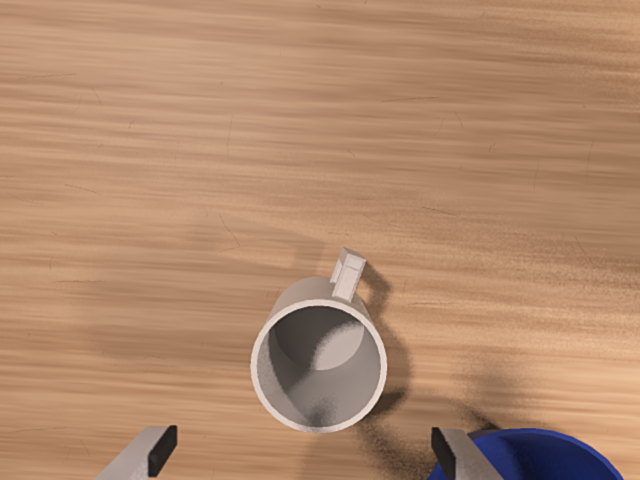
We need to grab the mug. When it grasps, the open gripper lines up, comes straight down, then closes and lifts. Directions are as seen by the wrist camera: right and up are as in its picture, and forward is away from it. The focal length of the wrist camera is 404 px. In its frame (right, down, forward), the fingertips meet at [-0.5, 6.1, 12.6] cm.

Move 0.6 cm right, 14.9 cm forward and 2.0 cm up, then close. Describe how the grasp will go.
It's held firmly, and lifts cleanly.

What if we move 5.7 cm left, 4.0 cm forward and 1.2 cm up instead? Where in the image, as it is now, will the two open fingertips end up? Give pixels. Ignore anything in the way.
[73, 357] and [265, 359]

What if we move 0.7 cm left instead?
[156, 434] and [408, 436]

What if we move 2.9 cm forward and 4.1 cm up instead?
[204, 290] and [410, 291]

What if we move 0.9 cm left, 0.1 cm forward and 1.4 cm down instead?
[149, 476] and [400, 478]

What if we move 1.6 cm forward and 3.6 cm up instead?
[193, 309] and [418, 310]

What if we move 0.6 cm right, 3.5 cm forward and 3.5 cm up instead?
[223, 305] and [421, 307]

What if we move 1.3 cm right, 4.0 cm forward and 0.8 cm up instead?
[244, 368] and [435, 370]
